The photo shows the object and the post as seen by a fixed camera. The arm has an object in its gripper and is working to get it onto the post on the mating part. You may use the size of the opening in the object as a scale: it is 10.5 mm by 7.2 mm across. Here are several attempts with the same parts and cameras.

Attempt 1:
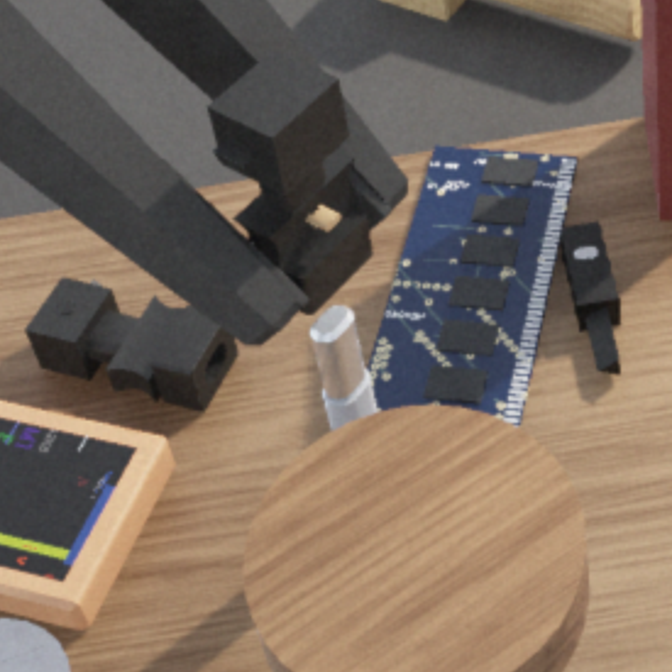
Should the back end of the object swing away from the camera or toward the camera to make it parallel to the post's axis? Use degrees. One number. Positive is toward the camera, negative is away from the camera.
0
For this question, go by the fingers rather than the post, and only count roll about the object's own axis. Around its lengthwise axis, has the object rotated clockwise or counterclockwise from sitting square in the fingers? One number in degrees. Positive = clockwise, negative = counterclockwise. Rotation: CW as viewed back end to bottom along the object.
-1
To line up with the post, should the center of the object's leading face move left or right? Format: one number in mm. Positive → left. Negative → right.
-1
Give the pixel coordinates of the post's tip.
(331, 320)
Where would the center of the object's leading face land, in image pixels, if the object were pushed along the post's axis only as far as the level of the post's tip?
(326, 326)
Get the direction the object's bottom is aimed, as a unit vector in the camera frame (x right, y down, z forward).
[0.05, 0.73, 0.68]

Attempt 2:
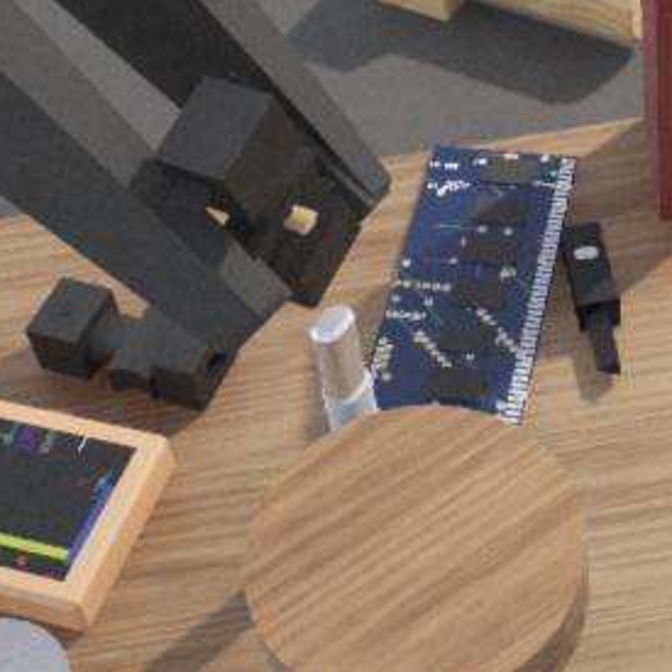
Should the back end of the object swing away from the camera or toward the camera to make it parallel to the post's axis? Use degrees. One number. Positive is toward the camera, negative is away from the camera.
-9
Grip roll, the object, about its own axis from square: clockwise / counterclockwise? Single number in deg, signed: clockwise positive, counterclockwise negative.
1
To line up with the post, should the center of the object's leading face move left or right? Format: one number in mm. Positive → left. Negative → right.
-2
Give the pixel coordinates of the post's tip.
(331, 320)
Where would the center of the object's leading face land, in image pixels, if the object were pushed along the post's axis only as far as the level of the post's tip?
(321, 324)
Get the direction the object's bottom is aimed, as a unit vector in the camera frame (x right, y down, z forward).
[0.23, 0.55, 0.81]
